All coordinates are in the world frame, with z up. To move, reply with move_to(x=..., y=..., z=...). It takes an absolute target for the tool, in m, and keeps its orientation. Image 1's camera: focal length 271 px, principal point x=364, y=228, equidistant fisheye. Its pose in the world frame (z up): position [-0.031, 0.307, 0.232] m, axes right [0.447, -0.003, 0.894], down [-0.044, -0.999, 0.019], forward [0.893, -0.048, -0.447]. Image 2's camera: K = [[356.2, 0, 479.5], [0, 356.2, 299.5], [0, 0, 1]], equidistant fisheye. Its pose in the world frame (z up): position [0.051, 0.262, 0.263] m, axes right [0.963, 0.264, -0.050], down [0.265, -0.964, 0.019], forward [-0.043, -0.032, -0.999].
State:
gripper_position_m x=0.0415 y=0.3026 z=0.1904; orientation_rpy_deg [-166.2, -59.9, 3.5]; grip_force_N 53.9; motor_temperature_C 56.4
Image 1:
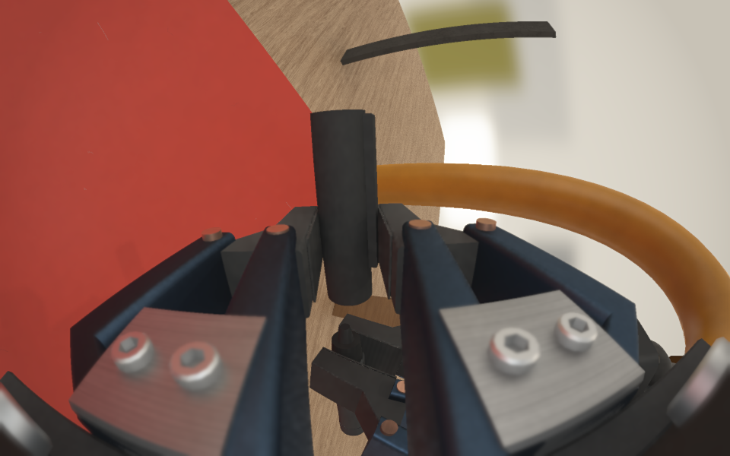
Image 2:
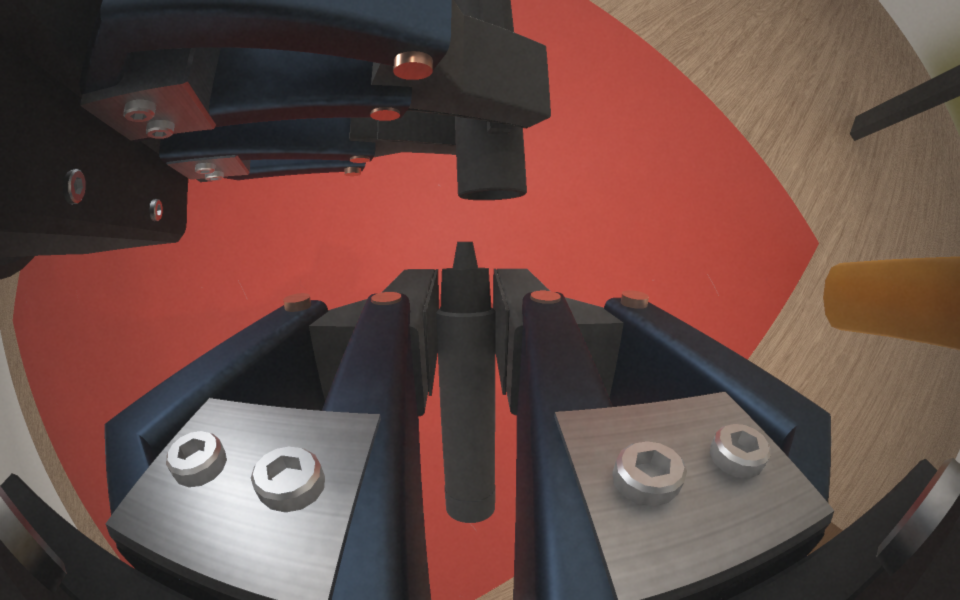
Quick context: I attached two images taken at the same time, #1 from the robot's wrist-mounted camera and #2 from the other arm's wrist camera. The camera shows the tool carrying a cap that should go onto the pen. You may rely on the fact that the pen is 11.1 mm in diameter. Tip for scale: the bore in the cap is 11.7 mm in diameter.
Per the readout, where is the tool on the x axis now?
0.0415 m
